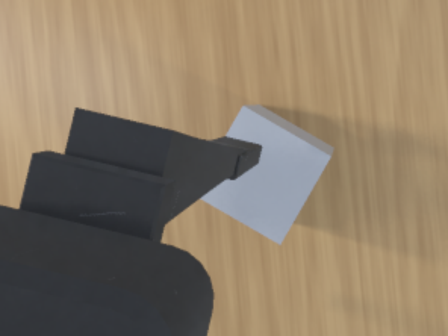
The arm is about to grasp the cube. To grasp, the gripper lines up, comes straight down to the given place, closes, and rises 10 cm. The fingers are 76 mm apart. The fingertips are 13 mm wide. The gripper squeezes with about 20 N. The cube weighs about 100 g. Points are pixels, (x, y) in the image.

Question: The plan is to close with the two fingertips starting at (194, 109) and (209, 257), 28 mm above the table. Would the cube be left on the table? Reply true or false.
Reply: true
